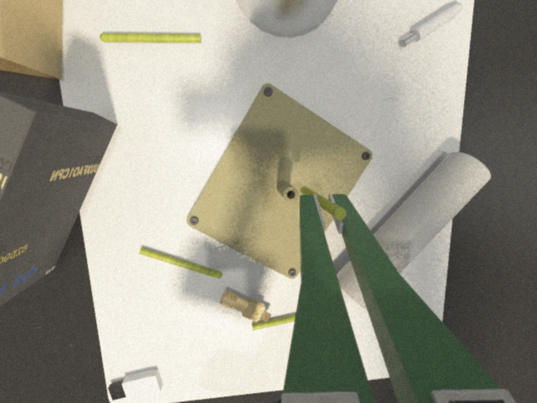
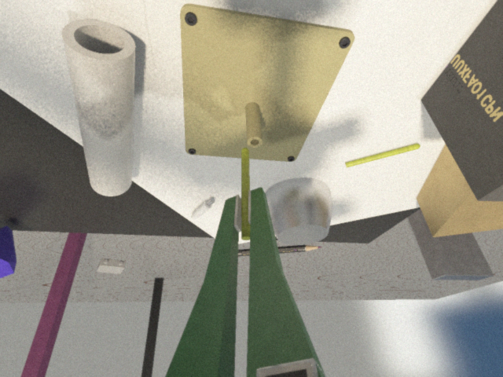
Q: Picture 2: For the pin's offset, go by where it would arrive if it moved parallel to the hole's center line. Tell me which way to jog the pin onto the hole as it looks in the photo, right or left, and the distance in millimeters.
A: Right, 6.4 millimeters

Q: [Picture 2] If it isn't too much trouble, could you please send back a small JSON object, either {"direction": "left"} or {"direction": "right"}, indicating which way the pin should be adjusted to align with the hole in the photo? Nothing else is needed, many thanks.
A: {"direction": "right"}

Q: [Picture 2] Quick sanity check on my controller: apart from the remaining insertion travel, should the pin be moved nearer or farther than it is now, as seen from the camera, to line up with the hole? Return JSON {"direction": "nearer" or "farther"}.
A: {"direction": "nearer"}
